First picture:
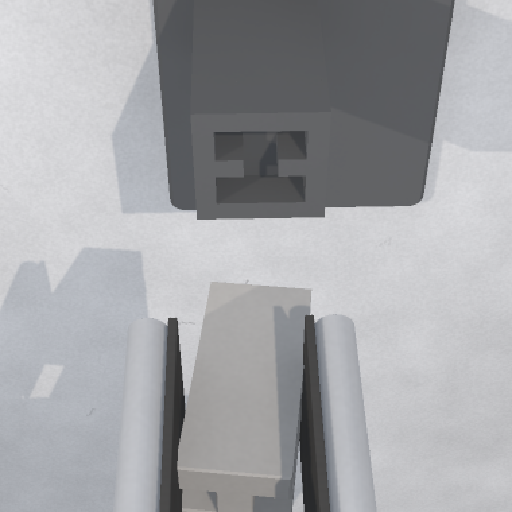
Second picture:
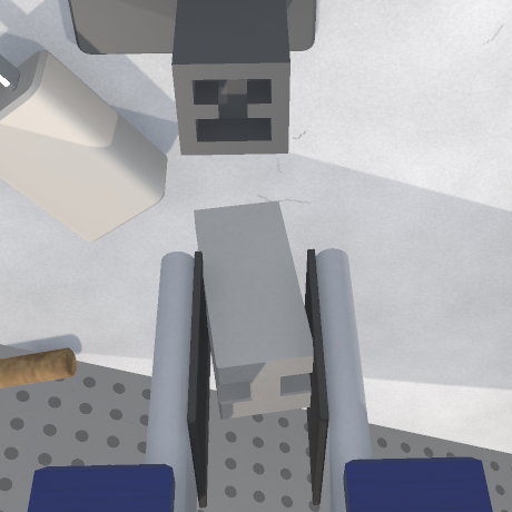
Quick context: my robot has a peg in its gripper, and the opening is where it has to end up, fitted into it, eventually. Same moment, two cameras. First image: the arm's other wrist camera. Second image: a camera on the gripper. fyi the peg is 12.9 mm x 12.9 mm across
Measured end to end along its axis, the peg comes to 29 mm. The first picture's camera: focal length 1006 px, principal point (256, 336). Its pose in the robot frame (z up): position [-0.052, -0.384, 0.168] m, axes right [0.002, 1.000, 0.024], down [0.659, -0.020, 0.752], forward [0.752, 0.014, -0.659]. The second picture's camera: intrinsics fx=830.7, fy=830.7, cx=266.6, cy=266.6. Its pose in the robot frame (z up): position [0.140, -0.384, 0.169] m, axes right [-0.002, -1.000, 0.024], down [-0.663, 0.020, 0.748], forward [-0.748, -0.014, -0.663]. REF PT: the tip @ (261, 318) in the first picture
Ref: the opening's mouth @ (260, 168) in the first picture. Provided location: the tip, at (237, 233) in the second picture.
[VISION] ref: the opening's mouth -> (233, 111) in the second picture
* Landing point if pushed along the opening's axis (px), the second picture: (237, 111)
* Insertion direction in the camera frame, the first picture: [-0.02, -0.75, 0.66]
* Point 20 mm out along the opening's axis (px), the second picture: (232, 187)
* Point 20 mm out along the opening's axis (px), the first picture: (264, 260)
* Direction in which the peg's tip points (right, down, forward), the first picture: [0.11, -0.75, 0.66]
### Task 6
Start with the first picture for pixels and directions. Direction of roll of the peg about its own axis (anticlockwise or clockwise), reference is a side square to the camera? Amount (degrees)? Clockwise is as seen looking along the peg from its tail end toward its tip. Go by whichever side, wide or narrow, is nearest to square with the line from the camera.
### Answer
Anticlockwise, 5°
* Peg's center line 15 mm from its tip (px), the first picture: (248, 407)
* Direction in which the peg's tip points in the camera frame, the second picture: [-0.16, -0.74, 0.65]
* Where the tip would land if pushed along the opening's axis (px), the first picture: (255, 168)
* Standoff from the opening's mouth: 31 mm
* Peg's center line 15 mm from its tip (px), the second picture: (251, 308)
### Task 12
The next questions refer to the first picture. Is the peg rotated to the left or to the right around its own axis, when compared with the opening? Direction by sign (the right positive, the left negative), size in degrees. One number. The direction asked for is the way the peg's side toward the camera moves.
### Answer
0
